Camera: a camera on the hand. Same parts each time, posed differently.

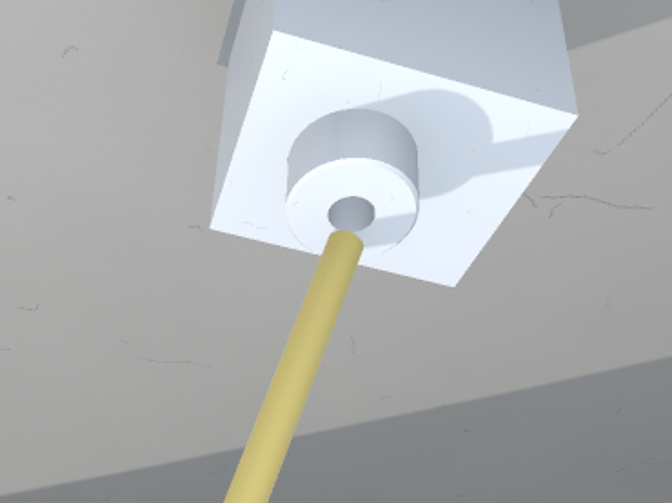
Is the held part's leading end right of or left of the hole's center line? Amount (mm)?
0.6 mm left
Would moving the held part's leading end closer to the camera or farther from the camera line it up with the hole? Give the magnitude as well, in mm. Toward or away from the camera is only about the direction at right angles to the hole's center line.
3.4 mm closer
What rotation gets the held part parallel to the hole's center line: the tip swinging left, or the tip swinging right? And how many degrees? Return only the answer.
17 degrees left
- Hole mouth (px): [351, 214]

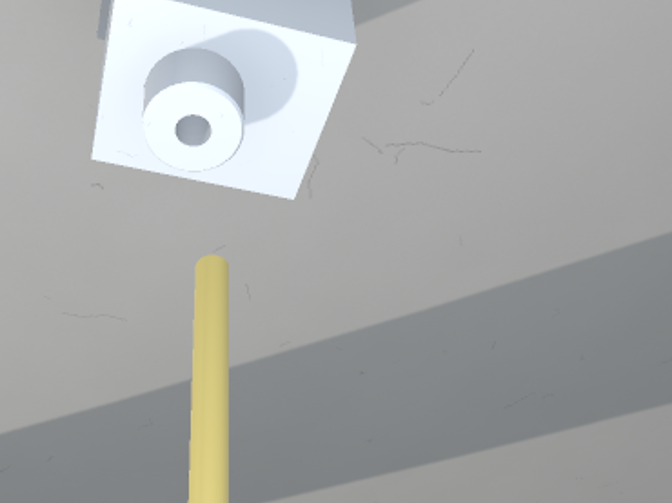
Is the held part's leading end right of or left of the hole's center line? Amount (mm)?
2.8 mm right
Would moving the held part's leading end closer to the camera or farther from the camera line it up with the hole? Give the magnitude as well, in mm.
2.3 mm farther
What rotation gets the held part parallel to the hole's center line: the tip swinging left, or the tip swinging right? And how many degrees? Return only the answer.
0 degrees
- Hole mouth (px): [193, 130]

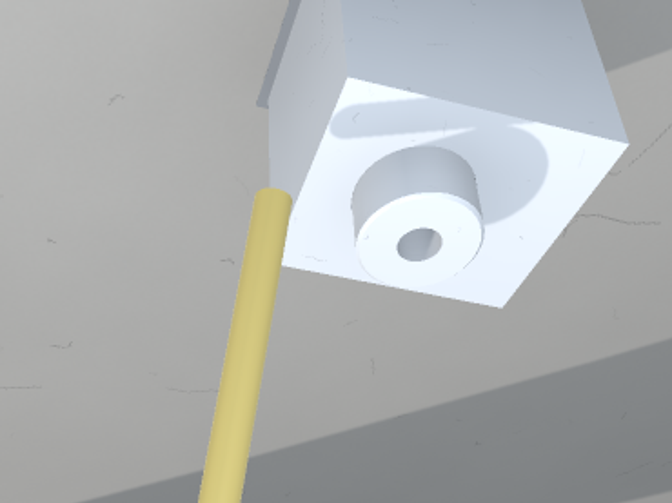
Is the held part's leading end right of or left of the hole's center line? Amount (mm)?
15.6 mm left
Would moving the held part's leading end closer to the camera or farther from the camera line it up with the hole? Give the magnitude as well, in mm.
10.3 mm farther
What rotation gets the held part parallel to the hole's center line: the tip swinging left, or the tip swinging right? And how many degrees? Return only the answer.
12 degrees left
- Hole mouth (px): [419, 245]
